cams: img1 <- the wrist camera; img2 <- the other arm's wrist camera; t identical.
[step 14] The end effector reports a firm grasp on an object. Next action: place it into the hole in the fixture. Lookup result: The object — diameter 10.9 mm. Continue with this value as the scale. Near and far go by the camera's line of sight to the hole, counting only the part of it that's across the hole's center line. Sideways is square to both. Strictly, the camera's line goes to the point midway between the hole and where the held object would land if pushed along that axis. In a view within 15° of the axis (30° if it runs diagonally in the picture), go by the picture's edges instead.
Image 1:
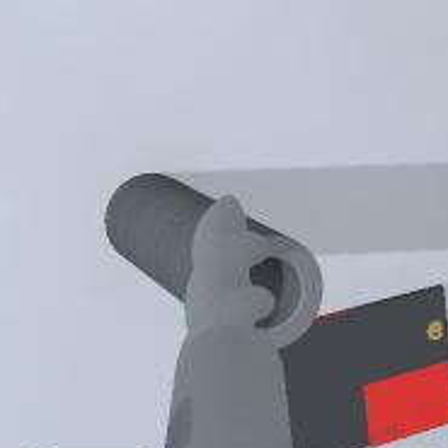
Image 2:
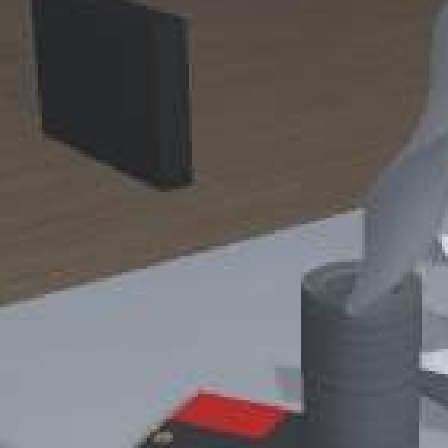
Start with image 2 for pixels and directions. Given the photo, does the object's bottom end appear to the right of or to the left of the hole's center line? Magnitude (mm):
0.7 mm right

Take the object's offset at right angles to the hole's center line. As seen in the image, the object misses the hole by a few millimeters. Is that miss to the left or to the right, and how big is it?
To the right, 0.7 mm

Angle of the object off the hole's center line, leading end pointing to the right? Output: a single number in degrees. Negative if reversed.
-18

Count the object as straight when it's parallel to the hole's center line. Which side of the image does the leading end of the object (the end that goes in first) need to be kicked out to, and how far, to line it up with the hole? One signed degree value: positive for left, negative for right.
-18°

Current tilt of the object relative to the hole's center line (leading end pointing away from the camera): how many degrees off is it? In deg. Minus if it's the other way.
10

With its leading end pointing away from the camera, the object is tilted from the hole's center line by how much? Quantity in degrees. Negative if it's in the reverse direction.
10

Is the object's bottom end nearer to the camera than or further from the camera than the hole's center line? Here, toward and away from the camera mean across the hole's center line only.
nearer
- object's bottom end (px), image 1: (230, 229)
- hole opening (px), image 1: (269, 293)
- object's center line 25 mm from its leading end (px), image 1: (230, 271)
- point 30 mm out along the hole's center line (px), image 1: (353, 347)
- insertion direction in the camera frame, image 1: [-0.41, -0.13, 0.90]
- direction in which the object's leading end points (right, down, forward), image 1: [-0.06, -0.15, 0.99]
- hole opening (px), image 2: (361, 282)
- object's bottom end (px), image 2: (366, 301)
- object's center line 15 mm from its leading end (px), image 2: (401, 216)
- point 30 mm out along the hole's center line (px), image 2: (362, 92)
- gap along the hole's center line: 2.8 mm
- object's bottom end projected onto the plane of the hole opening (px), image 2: (366, 319)
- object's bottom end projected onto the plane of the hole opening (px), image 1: (224, 225)
